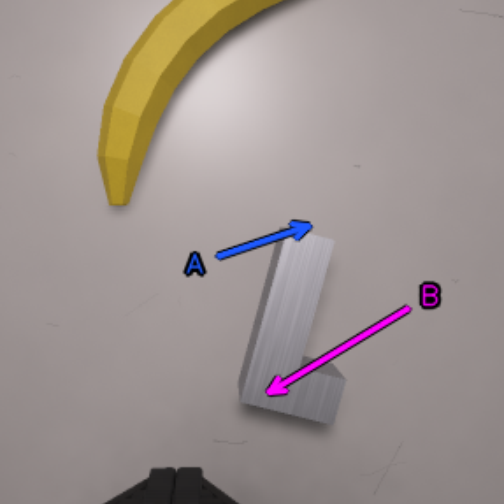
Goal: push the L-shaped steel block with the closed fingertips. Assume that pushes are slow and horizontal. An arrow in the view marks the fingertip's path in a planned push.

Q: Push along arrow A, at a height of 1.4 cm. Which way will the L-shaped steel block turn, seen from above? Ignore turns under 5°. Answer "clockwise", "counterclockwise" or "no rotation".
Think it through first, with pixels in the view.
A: The push goes from (219, 256) to (307, 226).
In the view, it goes mostly right.
The center of mass is at (289, 331).
The push's line passes above the center of mass.
Pushing right, above the center of mass, turns it clockwise.
Answer: clockwise
